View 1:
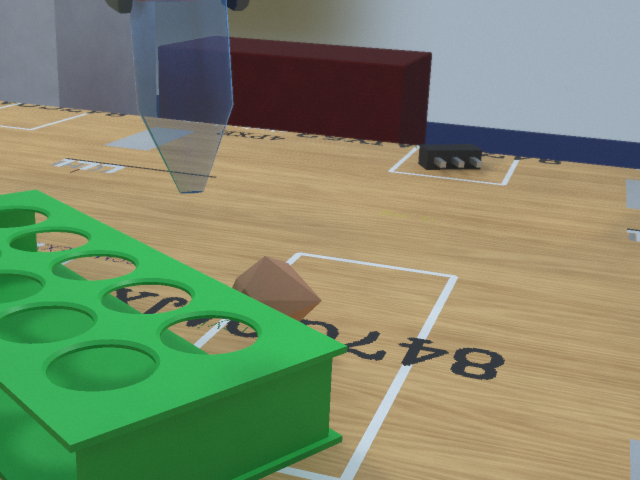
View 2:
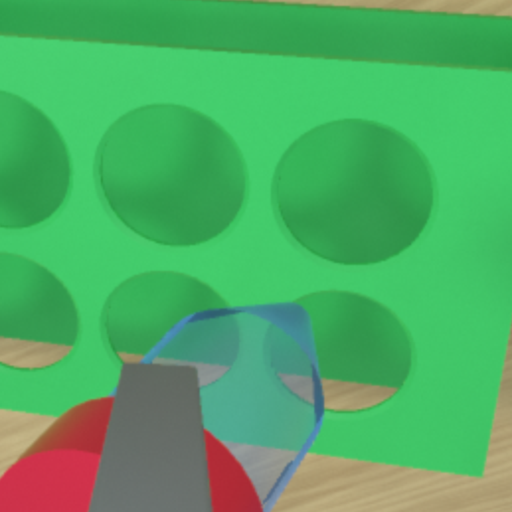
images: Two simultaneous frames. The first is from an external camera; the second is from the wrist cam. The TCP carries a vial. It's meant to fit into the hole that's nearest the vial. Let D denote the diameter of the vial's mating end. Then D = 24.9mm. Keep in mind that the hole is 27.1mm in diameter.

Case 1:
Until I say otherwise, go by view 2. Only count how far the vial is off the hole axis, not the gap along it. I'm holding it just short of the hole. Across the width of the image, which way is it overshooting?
To the left.

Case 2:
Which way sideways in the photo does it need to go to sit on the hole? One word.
right

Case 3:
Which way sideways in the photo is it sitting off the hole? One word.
left

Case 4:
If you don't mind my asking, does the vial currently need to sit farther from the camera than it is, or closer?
closer

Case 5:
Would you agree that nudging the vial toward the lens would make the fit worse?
No

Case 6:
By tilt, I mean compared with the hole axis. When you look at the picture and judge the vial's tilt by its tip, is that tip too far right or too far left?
The tip is too far right.

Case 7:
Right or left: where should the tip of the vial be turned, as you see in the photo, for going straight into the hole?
left
